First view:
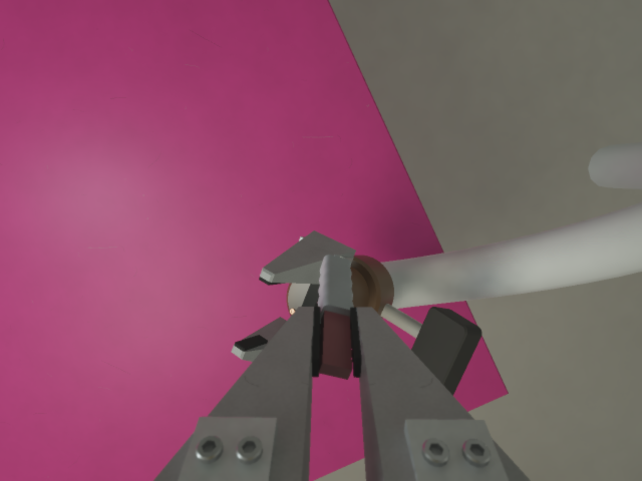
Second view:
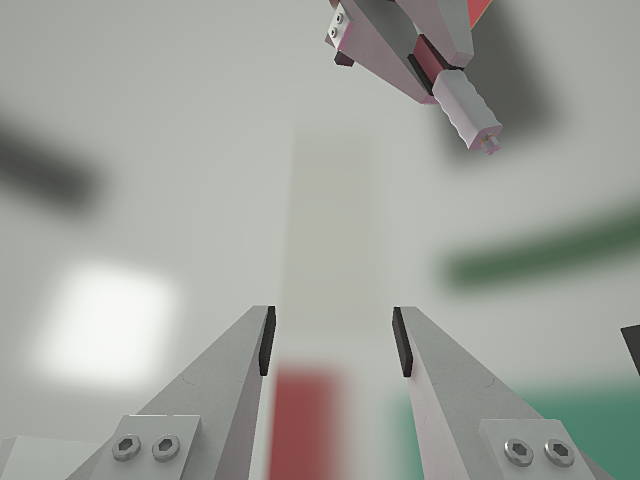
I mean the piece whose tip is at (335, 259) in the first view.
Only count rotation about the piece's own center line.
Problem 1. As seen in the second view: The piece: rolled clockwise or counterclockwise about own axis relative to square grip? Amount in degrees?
16 degrees counterclockwise

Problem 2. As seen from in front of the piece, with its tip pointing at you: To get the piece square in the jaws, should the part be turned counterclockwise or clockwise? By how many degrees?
16 degrees clockwise

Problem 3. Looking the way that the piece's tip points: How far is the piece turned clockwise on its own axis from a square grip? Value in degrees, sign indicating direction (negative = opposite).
16
